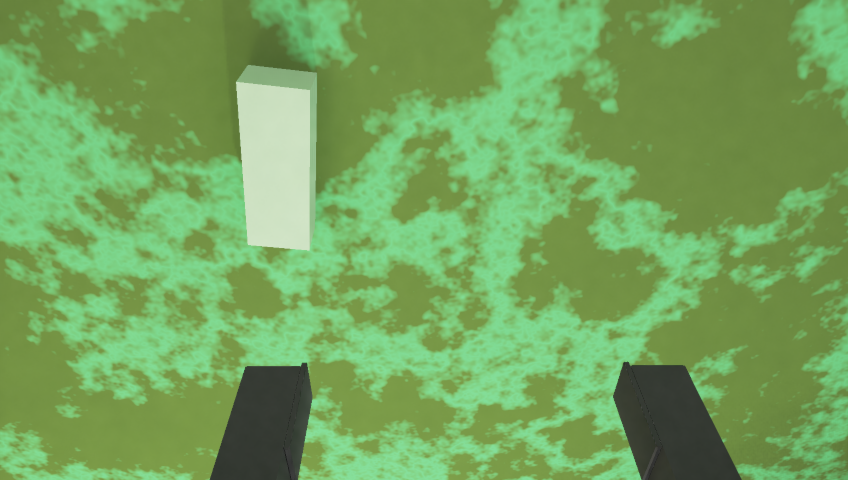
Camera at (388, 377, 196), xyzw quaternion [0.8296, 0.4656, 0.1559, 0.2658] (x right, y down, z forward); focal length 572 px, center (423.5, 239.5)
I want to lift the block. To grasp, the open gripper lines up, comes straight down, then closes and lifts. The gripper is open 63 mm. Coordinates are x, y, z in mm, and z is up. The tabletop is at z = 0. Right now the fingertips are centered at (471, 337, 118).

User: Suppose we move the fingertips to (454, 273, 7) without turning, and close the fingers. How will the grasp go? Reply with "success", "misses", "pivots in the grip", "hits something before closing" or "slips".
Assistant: success
